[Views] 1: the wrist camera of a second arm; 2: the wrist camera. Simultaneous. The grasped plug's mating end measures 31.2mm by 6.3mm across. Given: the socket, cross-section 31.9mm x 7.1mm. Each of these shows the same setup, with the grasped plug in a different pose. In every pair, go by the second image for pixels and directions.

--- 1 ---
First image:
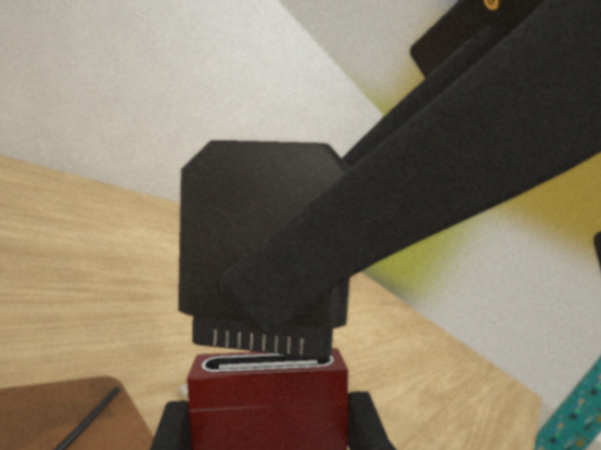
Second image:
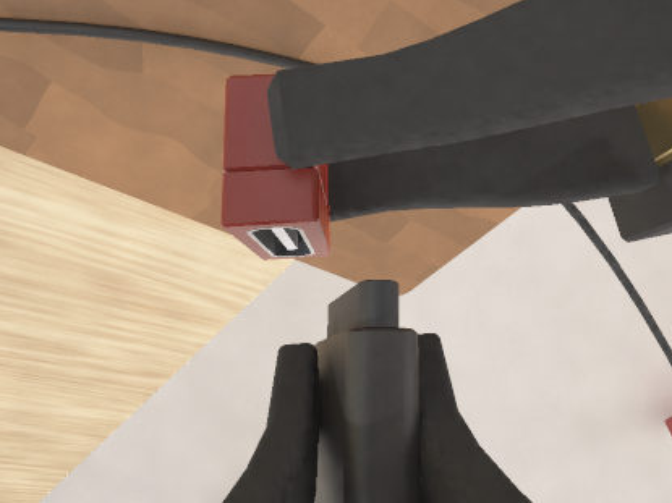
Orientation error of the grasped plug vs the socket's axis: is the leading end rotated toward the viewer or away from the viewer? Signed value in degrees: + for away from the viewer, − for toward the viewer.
4

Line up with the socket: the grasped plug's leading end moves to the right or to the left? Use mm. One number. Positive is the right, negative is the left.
-12.6

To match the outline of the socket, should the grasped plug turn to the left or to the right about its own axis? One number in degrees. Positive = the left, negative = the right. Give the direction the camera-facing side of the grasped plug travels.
13

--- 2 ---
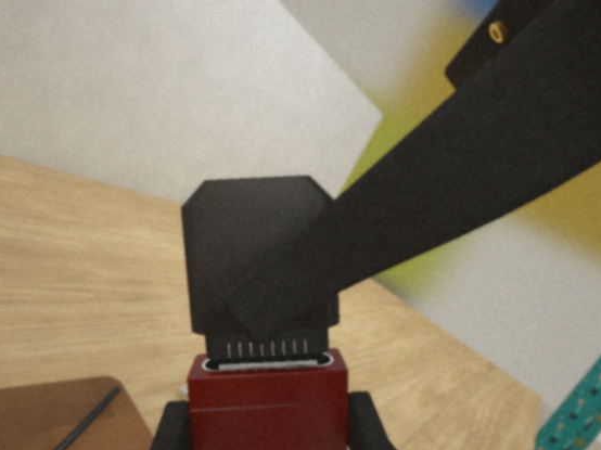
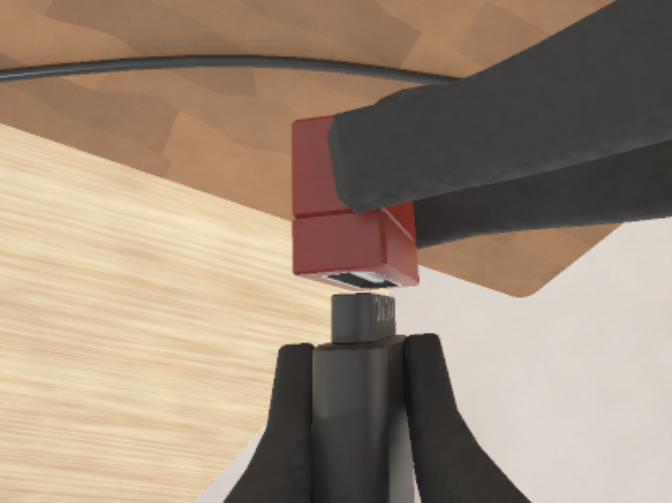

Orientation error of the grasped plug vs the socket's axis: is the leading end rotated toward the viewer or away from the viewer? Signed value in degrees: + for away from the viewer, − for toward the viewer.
-2

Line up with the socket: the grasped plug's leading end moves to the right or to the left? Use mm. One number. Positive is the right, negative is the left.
0.0

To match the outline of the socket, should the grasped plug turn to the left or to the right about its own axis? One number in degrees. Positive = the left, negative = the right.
2

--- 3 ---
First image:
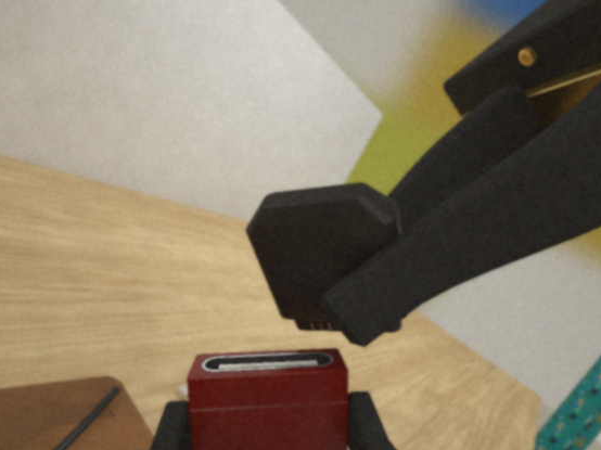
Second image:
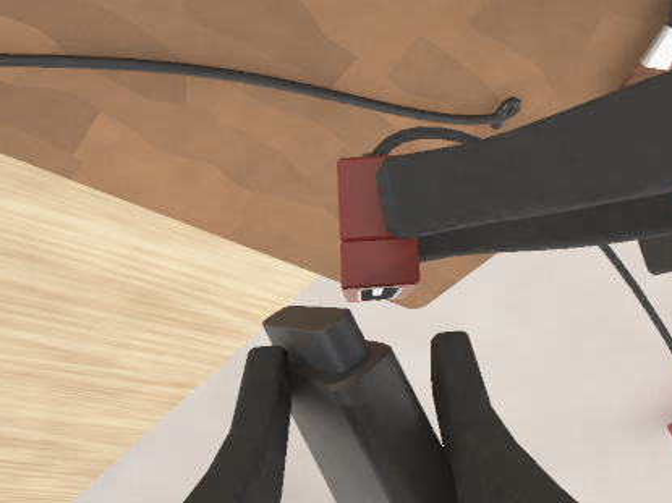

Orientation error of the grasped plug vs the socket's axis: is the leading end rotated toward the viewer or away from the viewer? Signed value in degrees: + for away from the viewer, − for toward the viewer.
-17

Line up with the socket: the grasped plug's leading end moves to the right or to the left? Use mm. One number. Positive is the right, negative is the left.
14.2

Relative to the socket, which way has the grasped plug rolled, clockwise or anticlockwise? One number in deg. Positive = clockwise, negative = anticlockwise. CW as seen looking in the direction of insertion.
23
